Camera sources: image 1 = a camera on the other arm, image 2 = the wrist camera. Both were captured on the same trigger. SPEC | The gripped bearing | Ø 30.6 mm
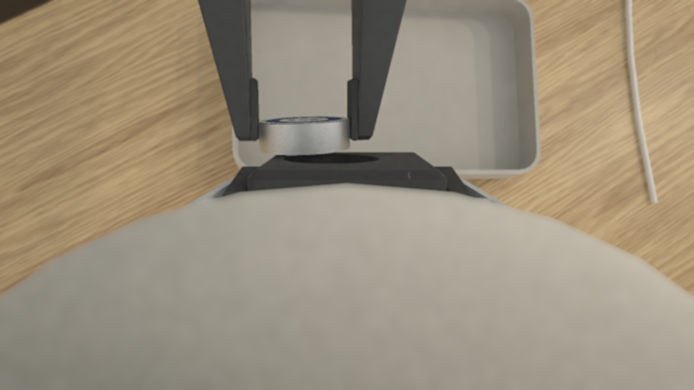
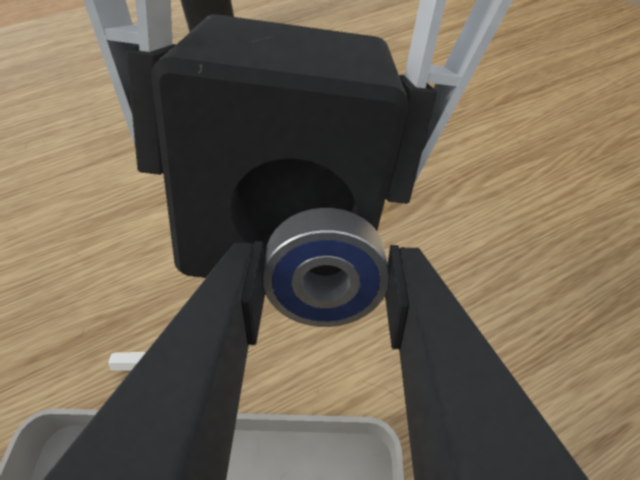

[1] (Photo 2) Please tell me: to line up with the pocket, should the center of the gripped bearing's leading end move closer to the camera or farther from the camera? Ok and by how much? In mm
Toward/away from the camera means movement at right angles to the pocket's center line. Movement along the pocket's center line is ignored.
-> closer, 11.1 mm
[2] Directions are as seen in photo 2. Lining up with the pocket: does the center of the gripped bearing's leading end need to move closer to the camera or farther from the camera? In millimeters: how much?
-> closer, 11.1 mm
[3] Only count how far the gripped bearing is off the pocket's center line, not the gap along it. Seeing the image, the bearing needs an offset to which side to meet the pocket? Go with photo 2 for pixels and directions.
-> The left
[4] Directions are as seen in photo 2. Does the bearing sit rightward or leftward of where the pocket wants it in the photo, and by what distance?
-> Rightward, 8.8 mm
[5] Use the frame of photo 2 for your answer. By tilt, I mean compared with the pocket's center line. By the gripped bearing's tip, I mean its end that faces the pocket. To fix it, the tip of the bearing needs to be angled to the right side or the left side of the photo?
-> It needs to be angled to the right side.
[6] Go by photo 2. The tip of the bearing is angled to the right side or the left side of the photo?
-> It is angled to the left side.
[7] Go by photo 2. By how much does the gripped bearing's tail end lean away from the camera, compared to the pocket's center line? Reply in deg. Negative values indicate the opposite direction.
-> -3
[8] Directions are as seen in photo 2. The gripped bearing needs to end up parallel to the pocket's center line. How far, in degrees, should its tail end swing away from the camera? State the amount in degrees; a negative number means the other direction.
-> 3
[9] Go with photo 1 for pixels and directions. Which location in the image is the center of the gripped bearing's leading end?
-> (305, 148)
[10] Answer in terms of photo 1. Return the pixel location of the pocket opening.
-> (331, 158)
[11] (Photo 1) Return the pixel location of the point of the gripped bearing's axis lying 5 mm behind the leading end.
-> (304, 133)
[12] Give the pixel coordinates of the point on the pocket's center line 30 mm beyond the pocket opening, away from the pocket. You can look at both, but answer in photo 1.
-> (331, 62)
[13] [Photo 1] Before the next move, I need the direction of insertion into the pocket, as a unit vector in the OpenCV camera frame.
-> [0.00, 0.99, 0.17]
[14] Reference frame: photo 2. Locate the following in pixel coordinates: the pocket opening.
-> (293, 215)
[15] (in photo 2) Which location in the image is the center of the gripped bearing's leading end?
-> (325, 258)
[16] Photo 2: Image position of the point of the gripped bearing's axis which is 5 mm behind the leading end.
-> (325, 271)
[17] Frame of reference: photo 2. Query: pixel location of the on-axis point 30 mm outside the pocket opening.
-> (281, 305)
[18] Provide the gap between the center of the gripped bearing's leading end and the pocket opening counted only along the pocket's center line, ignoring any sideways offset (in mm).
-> 2.4 mm
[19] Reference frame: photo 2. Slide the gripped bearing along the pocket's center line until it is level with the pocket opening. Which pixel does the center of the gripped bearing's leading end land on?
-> (325, 252)
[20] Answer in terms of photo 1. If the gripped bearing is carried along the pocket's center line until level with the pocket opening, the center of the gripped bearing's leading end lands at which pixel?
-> (305, 155)
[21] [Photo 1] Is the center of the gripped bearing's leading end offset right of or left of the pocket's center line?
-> left
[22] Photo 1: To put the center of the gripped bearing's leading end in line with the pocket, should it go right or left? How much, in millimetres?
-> right, 8.7 mm
